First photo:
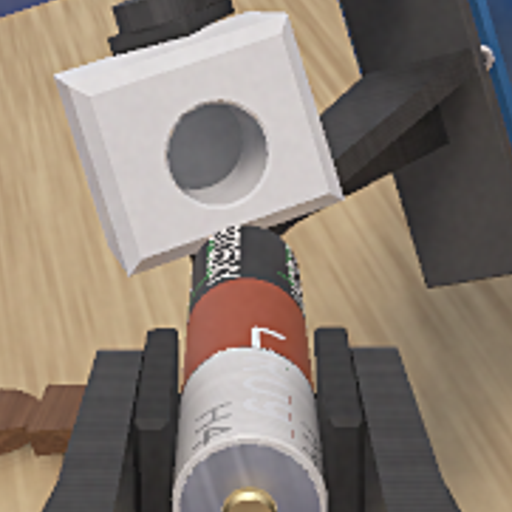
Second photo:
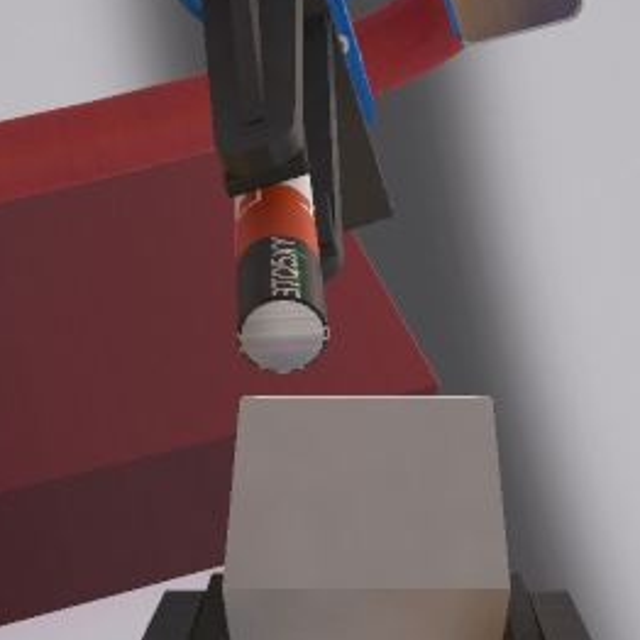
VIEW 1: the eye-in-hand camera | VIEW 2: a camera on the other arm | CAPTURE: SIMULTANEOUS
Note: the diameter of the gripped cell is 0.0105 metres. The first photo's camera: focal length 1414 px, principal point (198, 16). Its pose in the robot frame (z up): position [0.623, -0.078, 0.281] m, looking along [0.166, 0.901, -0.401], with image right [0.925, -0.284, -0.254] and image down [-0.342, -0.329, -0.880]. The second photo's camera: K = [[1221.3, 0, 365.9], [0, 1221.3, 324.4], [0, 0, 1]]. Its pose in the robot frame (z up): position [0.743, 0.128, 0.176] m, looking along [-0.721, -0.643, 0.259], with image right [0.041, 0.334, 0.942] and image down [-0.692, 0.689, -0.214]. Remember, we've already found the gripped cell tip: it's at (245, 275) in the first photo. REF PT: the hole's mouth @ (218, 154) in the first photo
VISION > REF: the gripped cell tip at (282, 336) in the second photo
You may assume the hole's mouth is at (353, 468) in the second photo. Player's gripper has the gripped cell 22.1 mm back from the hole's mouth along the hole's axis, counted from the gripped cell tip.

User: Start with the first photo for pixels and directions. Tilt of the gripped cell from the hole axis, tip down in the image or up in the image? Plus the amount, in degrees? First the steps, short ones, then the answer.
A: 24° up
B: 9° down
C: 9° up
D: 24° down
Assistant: Tip at (245, 275)
30 mm back along its center line: (247, 415)
If it were straight, that would be at (330, 351)
The difference has a component of 62.8 px down in the image
At about 13.04 px/mm, that's 62.8 / 13.04 = 4.8 mm
Its tail end leans asin(4.8 / 30) = 9° that way, so its tip points up in the image
Answer: C
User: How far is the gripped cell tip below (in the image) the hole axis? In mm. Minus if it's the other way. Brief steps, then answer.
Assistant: Tip at (245, 275), hole at (218, 154)
Gap along the axis ≈ 22.1 mm
Pushed straight in, it lands at (203, 237)
Its miss has a component of 82.1 px down in the image
Scale that way ≈ 8.86 px/mm
Offset = 82.1 / 8.86 = 9.3 mm
Answer: 9.3
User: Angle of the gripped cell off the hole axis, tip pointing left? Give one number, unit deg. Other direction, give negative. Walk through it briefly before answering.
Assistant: Tip at (245, 275)
30 mm back along its center line: (247, 415)
If it were straight, that would be at (330, 351)
The difference has a component of 78.8 px left
At about 12.73 px/mm, that's 78.8 / 12.73 = 6.2 mm
Its tail end leans asin(6.2 / 30) = 12° that way, so its tip points right
Answer: -12
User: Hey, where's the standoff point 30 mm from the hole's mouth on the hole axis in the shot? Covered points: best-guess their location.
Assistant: (283, 190)
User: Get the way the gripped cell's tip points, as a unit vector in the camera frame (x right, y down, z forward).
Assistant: [0.03, -0.18, 0.98]
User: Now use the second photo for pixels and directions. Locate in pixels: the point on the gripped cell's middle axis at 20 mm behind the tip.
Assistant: (277, 252)
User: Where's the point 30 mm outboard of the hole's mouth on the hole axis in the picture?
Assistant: (355, 260)
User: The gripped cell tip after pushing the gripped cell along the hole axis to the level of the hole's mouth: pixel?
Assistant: (272, 494)
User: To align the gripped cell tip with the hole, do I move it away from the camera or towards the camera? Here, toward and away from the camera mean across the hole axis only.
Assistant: Towards
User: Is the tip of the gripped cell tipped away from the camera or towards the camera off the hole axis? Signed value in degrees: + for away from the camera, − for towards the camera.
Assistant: -15
